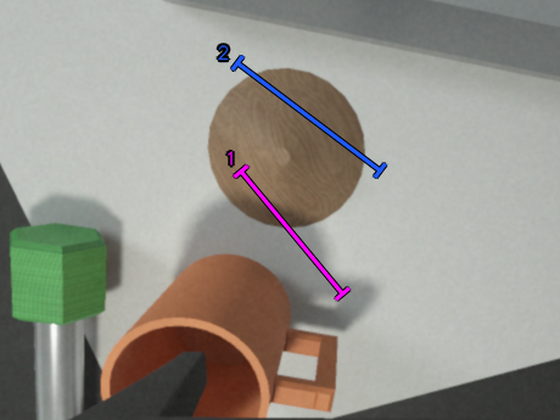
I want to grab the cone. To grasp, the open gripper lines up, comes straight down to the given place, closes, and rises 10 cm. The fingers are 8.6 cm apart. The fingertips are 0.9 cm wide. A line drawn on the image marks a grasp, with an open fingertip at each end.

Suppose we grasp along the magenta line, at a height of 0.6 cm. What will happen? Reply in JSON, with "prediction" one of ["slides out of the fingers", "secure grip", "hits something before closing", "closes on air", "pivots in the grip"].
{"prediction": "hits something before closing"}
